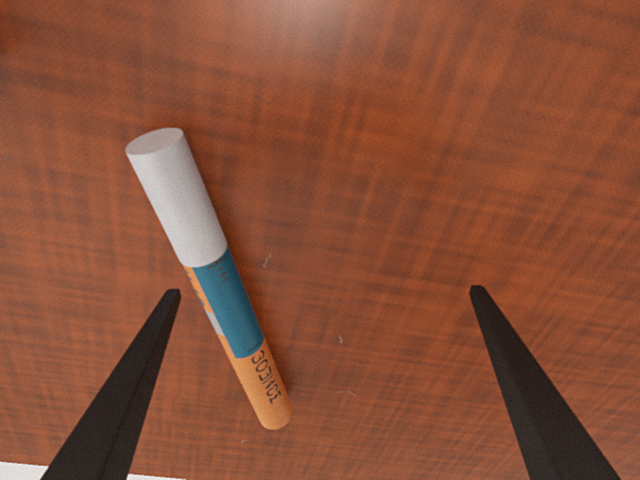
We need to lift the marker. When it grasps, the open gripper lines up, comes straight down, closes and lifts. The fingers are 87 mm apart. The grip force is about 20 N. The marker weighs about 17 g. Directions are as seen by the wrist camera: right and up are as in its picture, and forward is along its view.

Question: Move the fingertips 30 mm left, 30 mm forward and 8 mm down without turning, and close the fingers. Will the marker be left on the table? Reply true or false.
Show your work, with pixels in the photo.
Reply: Open fingertips: [124, 304] and [360, 301]
Their height above the table: 8 mm
Way in: clear.
The fingers overlap it by 8 mm from their tips.
Width at the pads: 16 mm
Once gripped, the pads press on it about 5° from head-on.
Weight: about 17 g
Center of mass: [230, 311], 4 mm horizontally from the middle of where it's gripped
The pads can hold that.
Answer: false

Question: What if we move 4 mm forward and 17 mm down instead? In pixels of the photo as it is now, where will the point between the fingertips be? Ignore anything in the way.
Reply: [324, 344]

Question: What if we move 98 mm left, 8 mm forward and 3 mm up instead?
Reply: [18, 279]

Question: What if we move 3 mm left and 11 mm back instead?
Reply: [314, 295]

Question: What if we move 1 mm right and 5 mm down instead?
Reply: [328, 308]

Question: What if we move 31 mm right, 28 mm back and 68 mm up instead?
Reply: [455, 16]
